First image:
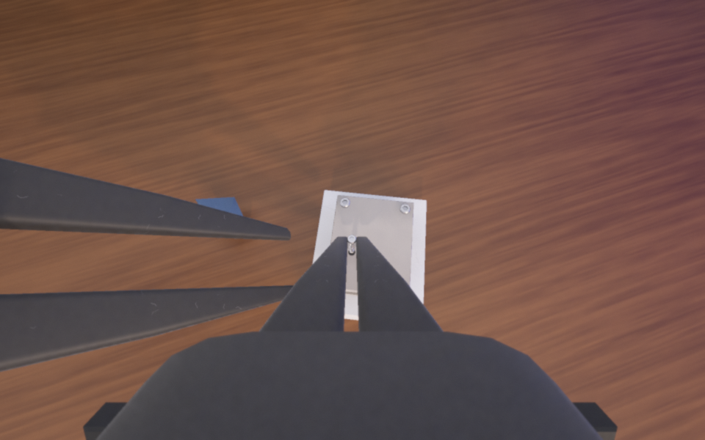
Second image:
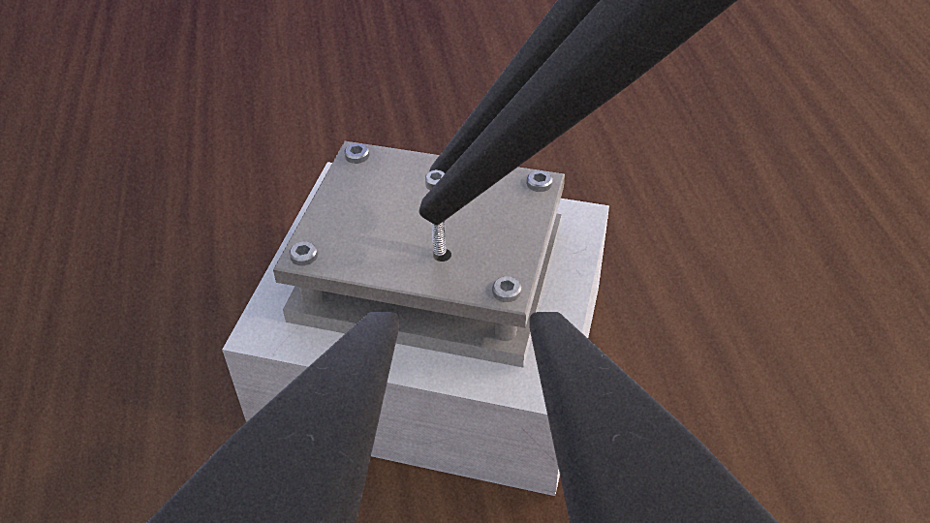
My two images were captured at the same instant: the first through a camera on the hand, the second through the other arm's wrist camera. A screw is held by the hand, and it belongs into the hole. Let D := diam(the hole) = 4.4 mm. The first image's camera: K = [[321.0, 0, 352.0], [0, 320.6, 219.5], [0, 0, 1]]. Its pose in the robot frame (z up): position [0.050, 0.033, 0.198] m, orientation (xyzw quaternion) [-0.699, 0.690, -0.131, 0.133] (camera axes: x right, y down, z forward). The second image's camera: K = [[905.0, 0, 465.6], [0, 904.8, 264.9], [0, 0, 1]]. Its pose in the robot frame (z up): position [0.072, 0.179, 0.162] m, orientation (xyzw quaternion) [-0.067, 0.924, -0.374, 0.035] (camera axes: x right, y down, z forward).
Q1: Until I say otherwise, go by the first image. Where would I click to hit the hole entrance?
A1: [351, 252]

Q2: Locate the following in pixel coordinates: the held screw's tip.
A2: [351, 250]

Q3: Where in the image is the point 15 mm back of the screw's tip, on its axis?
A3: [351, 243]

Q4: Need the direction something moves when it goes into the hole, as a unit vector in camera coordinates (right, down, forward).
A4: [0.00, 0.37, 0.93]

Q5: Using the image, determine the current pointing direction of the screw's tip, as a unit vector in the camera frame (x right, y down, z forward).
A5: [0.00, 0.37, 0.93]

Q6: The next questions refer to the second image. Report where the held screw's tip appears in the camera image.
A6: [439, 251]

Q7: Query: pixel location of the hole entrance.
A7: [442, 254]

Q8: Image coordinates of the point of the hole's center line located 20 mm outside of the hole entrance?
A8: [439, 189]

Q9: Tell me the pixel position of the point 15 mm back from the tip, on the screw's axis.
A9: [437, 202]

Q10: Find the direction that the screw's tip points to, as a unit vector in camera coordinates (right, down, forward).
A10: [0.01, 0.70, 0.72]

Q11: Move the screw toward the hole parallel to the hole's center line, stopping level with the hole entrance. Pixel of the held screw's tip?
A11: [439, 254]

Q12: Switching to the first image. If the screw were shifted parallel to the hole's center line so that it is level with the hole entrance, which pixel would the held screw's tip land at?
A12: [351, 251]
